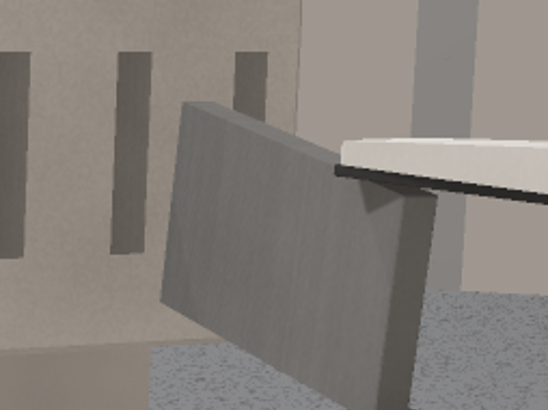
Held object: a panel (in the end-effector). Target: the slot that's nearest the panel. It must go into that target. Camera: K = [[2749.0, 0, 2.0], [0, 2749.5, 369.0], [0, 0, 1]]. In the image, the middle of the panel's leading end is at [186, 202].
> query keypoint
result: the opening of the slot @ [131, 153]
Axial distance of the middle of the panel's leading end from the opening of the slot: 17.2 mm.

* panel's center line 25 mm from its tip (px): [271, 244]
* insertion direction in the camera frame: [-0.47, -0.17, 0.87]
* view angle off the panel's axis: 31°
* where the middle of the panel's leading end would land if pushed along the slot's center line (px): [125, 188]
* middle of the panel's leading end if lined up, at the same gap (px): [192, 165]
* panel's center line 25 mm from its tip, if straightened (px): [283, 223]
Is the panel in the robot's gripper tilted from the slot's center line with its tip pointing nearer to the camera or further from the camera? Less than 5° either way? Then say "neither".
neither
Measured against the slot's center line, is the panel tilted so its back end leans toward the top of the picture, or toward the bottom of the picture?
down
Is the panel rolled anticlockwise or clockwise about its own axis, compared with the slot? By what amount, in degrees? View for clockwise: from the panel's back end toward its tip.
clockwise, 1°
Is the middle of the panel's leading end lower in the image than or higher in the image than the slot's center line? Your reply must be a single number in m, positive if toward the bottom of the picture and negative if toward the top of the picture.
+0.005
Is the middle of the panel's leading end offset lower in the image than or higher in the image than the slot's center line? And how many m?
lower, 0.005 m
